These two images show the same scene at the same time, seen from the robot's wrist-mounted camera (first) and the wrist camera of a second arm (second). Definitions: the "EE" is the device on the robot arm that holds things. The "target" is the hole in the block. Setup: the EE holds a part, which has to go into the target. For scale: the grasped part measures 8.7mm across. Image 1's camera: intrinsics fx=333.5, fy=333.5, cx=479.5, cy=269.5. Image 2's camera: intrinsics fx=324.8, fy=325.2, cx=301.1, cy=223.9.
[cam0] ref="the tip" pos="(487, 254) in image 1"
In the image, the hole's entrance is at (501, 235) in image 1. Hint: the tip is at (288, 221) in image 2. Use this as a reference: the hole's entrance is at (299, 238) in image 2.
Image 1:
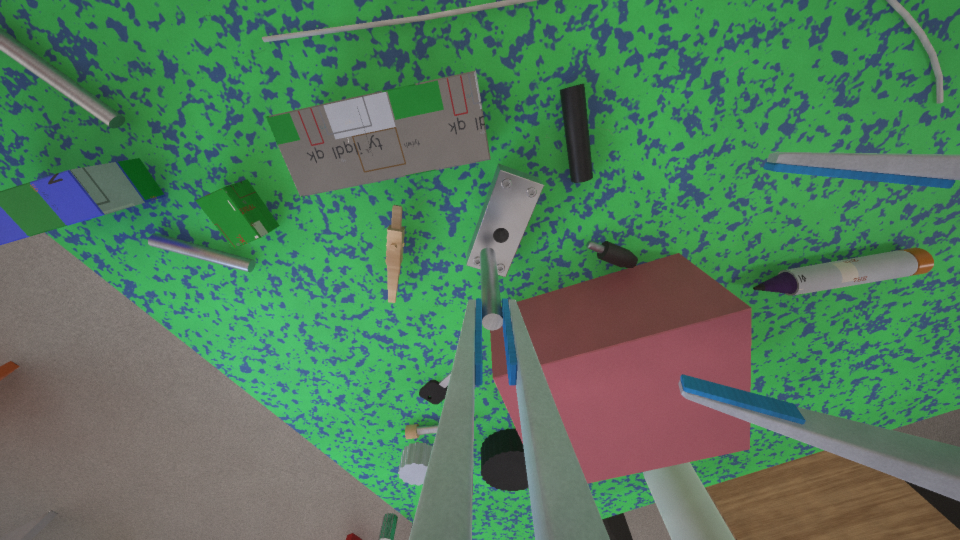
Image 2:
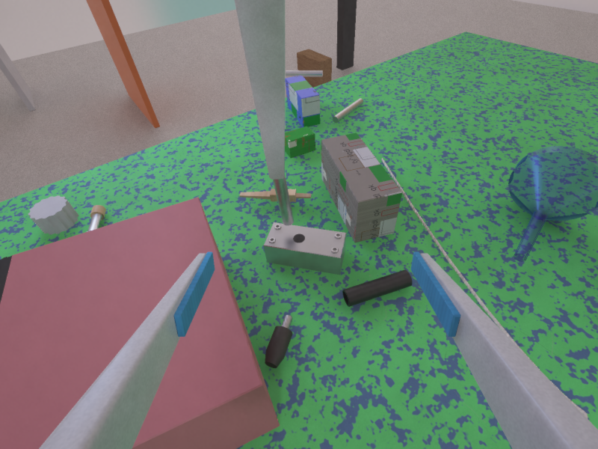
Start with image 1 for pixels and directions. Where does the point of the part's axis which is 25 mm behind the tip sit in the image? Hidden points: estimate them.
(489, 278)
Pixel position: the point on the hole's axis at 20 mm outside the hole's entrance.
(503, 249)
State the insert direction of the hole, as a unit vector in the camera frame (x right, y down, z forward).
[-0.01, -0.45, 0.89]
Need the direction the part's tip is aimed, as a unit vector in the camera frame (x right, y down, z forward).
[-0.01, -0.51, 0.86]
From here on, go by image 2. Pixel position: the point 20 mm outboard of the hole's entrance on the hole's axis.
(297, 219)
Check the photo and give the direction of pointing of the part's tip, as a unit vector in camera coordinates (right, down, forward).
[0.12, 0.68, 0.72]
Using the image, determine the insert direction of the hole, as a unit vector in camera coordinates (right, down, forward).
[0.06, 0.70, 0.72]
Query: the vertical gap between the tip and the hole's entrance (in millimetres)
11.4 mm
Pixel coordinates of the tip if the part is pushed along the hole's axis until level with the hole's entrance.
(289, 231)
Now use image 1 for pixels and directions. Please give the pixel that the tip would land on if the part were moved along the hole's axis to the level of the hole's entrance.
(487, 246)
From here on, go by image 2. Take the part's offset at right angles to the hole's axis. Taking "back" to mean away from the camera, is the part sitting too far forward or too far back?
too far back
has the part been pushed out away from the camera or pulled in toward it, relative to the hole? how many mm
pushed out away from the camera, 8.1 mm
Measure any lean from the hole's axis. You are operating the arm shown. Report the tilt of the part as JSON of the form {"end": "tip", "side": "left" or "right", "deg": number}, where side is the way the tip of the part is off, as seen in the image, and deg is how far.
{"end": "tip", "side": "right", "deg": 3.6}
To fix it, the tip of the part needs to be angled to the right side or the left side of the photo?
It needs to be angled to the left side.
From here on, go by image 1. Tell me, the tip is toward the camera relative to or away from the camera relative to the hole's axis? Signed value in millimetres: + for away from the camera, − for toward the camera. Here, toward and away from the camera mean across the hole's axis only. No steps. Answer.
5.9
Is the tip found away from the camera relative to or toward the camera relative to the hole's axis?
away
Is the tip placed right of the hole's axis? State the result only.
no
